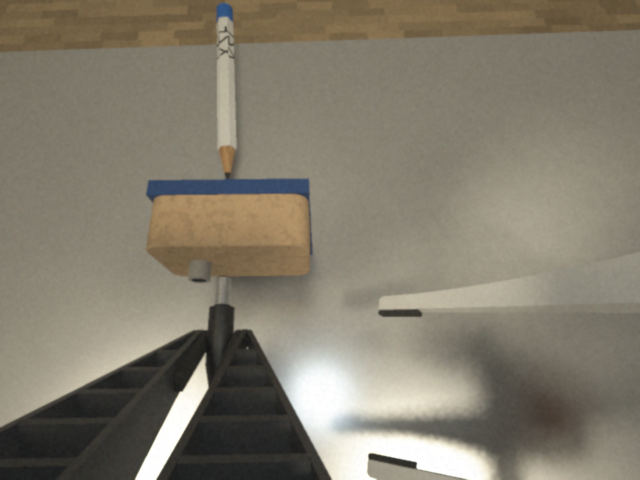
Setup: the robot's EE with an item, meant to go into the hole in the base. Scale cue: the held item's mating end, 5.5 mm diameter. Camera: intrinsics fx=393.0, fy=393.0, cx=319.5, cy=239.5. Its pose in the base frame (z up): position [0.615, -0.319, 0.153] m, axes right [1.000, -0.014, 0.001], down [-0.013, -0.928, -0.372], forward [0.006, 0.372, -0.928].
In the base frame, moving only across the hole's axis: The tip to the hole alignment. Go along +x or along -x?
-x
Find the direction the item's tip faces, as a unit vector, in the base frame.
[-0.02, 1.00, -0.01]
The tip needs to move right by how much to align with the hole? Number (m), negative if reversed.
-0.0086
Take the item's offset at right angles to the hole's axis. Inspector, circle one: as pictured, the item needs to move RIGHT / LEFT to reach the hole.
Left
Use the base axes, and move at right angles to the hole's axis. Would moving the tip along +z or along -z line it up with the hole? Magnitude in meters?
0.0108 m -z
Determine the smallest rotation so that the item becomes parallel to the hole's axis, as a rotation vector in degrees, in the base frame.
[0, 0, -1]
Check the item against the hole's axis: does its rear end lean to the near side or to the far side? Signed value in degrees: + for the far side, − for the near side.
-0.7
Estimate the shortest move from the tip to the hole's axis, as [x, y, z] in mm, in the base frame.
[-11.9, 0.0, -10.8]
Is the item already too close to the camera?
Yes
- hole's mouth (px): [199, 280]
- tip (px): [223, 276]
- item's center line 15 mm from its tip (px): [221, 319]
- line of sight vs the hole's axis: 74.5°
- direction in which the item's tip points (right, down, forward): [-0.04, -0.93, 0.38]
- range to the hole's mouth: 15.7 cm
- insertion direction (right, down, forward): [-0.01, -0.93, 0.37]
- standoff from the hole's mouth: 0.0020 m
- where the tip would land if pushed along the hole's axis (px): [224, 271]
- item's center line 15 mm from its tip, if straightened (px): [220, 319]
